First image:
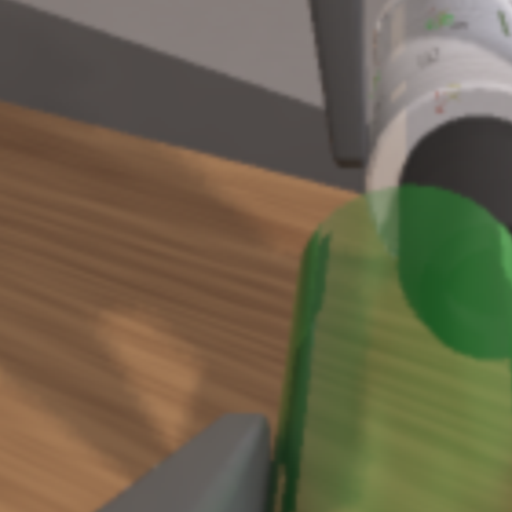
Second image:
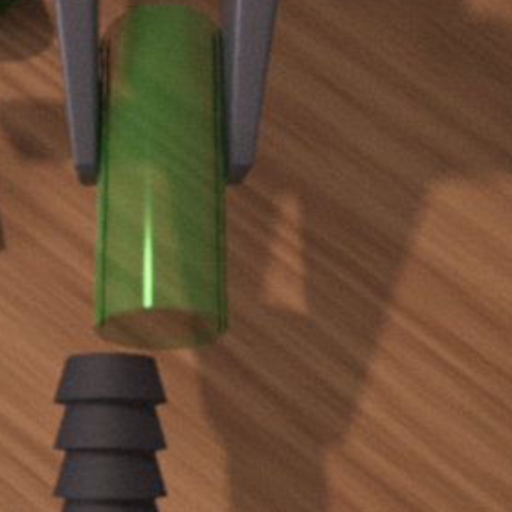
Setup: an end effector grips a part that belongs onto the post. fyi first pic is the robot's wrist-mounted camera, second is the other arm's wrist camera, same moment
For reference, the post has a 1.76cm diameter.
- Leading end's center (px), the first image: [410, 284]
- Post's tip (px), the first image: [493, 293]
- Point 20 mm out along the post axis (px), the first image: [508, 392]
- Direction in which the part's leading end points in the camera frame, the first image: [0.01, -0.46, 0.89]
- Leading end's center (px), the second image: [160, 331]
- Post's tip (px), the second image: [110, 359]
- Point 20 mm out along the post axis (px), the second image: [110, 231]
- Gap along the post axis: 3.8 mm
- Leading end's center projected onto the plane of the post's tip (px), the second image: [160, 356]
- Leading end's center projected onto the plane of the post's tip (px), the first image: [410, 267]

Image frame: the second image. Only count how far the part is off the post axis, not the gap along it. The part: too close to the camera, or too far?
Too close

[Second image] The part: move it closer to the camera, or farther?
Farther

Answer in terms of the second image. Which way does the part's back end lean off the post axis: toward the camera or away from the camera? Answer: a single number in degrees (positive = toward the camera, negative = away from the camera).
-9

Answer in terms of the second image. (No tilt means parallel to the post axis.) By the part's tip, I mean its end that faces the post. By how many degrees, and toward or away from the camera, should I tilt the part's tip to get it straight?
9 degrees, away from the camera.
